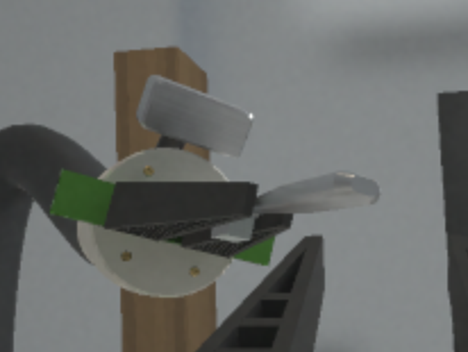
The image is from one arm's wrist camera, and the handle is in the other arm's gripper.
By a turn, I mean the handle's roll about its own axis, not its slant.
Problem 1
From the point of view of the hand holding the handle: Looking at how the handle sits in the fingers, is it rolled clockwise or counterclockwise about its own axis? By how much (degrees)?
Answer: 1° clockwise

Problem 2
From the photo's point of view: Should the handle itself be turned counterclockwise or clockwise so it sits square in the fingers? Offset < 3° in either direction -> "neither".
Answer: neither
